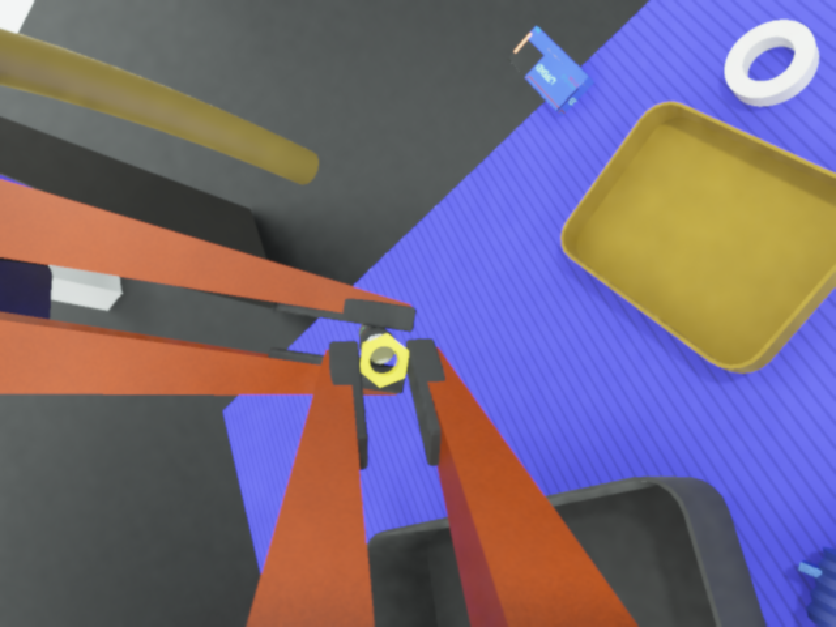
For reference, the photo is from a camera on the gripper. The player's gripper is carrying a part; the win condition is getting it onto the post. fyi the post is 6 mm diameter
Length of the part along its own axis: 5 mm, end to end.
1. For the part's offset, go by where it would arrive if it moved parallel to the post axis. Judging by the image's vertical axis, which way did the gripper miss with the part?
Down
